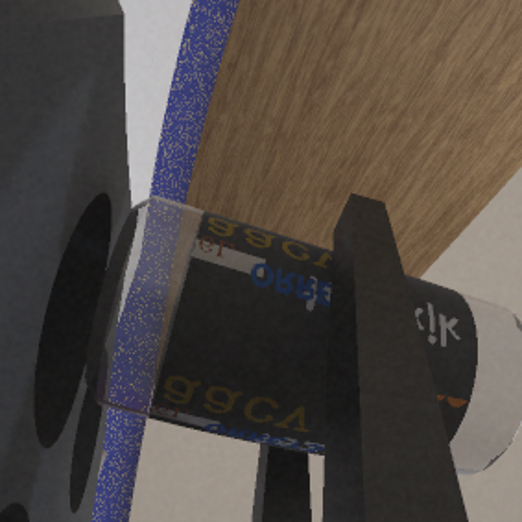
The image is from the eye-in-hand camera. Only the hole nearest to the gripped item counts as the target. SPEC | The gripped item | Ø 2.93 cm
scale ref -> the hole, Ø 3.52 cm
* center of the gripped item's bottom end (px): (111, 295)
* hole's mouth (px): (75, 320)
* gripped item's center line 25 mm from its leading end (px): (282, 342)
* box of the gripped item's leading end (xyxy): [85, 205, 138, 385]
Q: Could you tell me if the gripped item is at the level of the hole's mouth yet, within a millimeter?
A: no
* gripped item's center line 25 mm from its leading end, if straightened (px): (284, 337)
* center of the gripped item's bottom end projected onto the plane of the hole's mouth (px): (84, 287)
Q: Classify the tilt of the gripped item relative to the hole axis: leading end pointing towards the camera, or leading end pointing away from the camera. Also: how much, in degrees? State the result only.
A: 1.9 degrees towards
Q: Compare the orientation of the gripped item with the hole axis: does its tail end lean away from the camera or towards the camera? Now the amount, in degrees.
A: 1.9 degrees away
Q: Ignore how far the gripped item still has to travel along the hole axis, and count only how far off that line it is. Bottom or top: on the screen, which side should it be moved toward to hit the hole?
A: bottom
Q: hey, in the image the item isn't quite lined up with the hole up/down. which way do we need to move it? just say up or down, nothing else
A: down
